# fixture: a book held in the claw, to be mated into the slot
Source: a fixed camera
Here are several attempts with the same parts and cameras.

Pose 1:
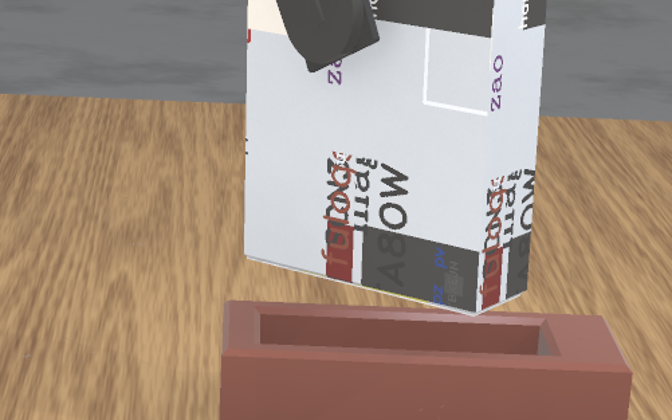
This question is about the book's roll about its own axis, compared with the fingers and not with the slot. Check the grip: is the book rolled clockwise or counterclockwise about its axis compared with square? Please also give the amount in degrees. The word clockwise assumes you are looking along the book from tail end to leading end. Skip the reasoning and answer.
11° counterclockwise
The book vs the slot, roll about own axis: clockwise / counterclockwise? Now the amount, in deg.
39° clockwise
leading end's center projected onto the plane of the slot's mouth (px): [377, 335]
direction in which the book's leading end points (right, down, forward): [-0.02, 0.93, 0.36]

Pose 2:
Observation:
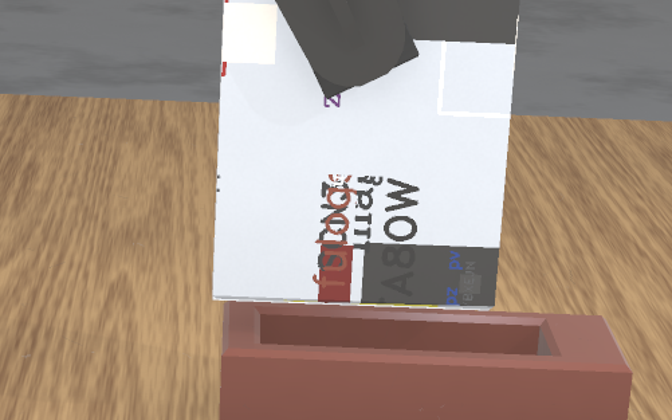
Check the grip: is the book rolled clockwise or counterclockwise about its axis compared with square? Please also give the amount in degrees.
1° counterclockwise
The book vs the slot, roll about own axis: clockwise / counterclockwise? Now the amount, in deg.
1° counterclockwise
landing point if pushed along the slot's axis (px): [348, 326]
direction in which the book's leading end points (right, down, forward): [-0.05, 0.95, 0.30]
